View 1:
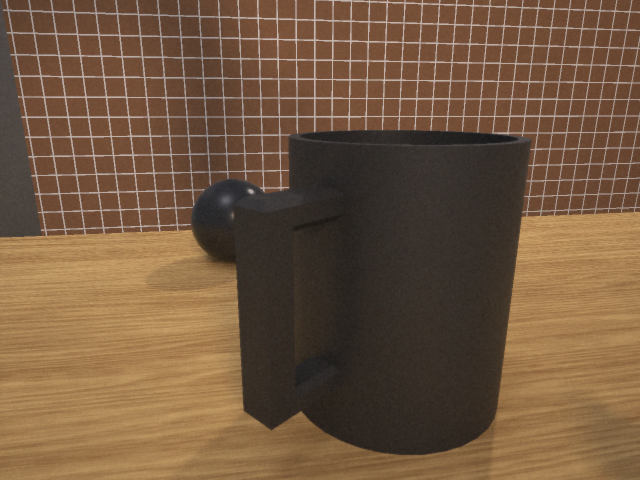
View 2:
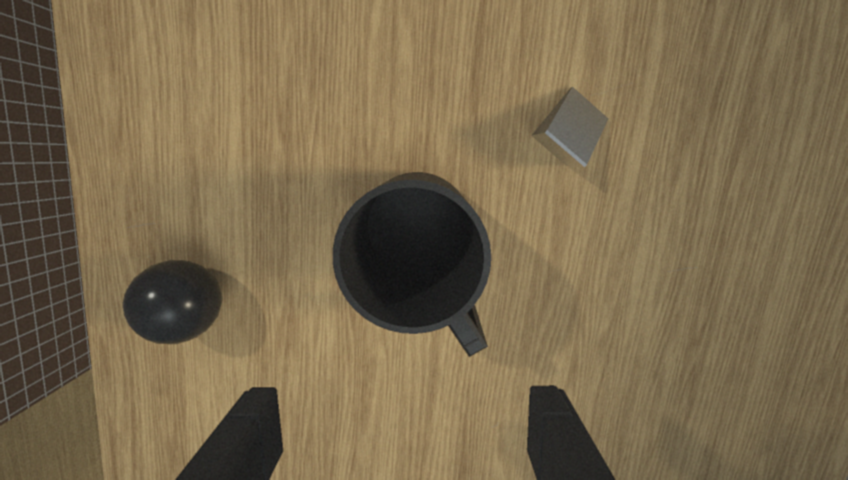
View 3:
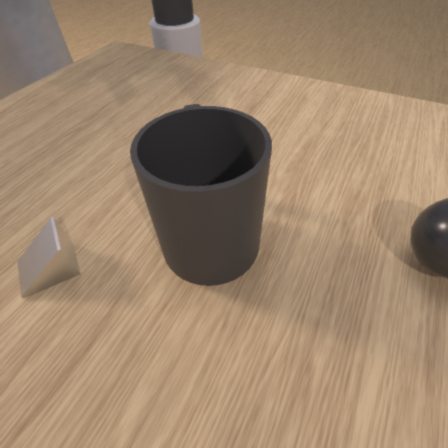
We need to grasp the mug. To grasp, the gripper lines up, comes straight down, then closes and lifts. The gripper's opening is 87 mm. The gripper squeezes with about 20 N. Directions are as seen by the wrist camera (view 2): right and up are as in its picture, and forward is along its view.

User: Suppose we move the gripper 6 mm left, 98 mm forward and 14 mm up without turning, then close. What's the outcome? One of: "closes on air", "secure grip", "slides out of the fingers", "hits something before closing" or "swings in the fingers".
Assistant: hits something before closing

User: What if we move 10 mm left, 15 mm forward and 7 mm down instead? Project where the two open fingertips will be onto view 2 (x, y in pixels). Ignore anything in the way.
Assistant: (269, 419) and (491, 418)

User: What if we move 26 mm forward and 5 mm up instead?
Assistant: (303, 379) and (511, 378)
